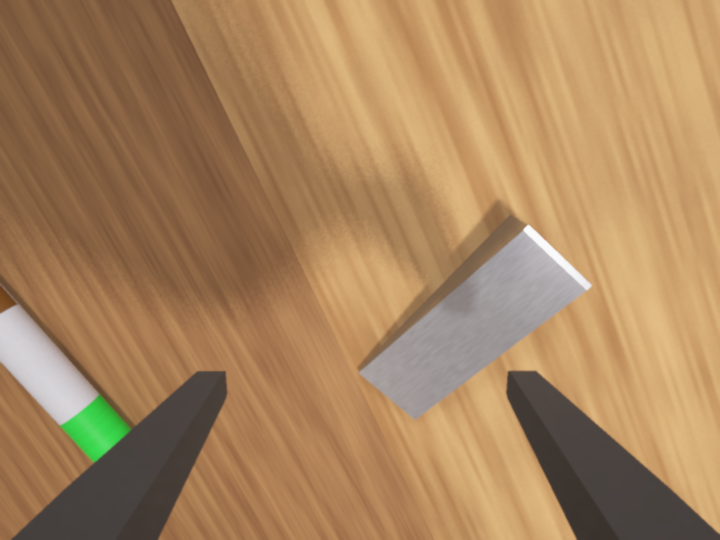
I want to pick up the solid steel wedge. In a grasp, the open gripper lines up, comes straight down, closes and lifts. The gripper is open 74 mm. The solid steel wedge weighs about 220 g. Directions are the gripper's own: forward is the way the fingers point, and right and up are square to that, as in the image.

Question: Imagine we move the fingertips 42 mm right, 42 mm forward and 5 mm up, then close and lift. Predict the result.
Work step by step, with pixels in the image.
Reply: Open fingertips: (381, 313) and (602, 313)
Their height above the table: 12 mm
Way in: clear.
The fingers overlap it by 7 mm from their tips.
They meet a corner or a slope.
That's too steep for friction to hold.
Answer: It slips out of the fingers as they lift.
